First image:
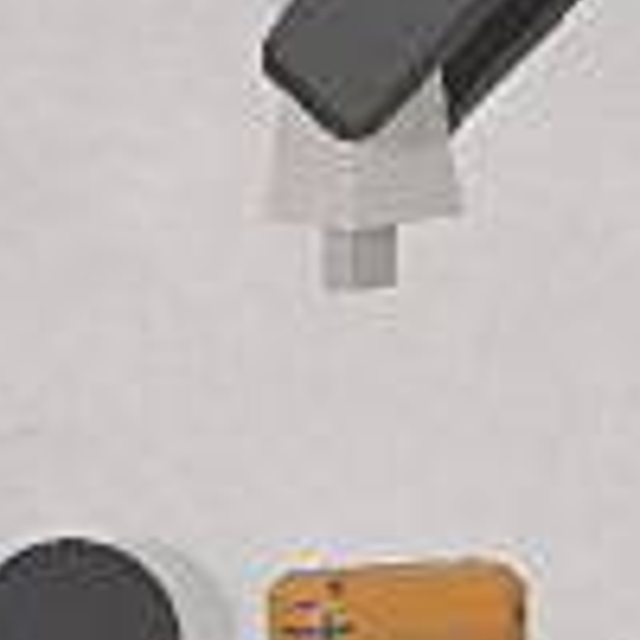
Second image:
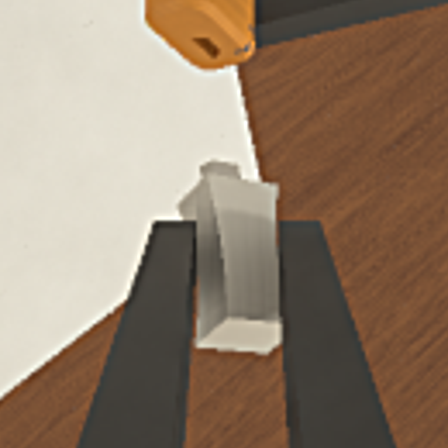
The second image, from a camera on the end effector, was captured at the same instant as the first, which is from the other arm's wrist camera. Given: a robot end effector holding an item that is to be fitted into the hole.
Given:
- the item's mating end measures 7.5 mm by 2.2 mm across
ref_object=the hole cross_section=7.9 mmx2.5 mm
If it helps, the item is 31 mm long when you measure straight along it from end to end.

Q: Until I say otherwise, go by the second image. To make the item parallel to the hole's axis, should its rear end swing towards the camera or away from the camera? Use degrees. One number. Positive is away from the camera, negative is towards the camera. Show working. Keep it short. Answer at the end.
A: If it were straight, the item would be seen about 63° from end-on
It's seen about 59° from end-on
Its rear end leans 63 - 59 = 4° towards the camera, so its leading end points away from the camera
=> +4
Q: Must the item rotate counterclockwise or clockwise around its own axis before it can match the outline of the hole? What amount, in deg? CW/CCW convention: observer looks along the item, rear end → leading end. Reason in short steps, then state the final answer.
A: Across its leading end, its midline runs from (203, 162) to (240, 168)
Matched to the hole, that would run from (211, 156) to (233, 173)
So it's rolled about 31° counterclockwise
=> clockwise, 31°
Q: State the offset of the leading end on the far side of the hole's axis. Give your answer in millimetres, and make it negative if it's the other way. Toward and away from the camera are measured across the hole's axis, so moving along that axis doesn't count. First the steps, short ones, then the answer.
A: The second image: leading end at (222, 165), hole at (208, 46)
The first image: leading end at (365, 288), hole at (370, 571)
Let g be the gap along the axis, d the offset away from the second image's camera, and s the offset to the right in the second image
s ≈ 2.7 mm
In the second image it looks 19.5 mm out along the axis: 0.84 g + 0.54 d = 19.5
In the first image it looks 0.6 mm across the axis (right is positive): -0.96 d - 0.29 s = 0.6
Solving: g = 24.1 mm, d = -1.4 mm
=> -1.4
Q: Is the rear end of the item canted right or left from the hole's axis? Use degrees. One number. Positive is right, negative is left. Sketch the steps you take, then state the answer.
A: Leading end at (222, 165)
30 mm back along its center line: (247, 330)
If it were straight, that would be at (220, 336)
The difference has a component of 26.1 px right
At about 6.43 px/mm, that's 26.1 / 6.43 = 4.1 mm
Its rear end leans asin(4.1 / 30) = 8° that way, so its leading end points left
=> +8
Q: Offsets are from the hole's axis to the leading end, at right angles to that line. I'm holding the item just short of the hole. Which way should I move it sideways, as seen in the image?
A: Left.
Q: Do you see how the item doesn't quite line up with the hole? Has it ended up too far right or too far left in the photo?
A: It's ended up too far right.
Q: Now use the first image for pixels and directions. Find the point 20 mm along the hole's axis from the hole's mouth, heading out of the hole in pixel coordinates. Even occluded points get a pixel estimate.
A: (360, 338)
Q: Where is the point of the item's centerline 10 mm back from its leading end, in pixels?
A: (363, 166)
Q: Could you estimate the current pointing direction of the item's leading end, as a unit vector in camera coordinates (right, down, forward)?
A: [0.01, 0.96, 0.29]
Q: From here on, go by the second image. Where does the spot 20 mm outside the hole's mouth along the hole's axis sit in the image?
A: (206, 147)
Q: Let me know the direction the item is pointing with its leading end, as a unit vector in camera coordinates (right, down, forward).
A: [-0.14, -0.87, 0.48]
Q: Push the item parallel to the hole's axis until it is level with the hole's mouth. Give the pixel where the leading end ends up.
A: (223, 42)
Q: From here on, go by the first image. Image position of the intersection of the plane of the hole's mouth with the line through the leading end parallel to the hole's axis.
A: (378, 575)
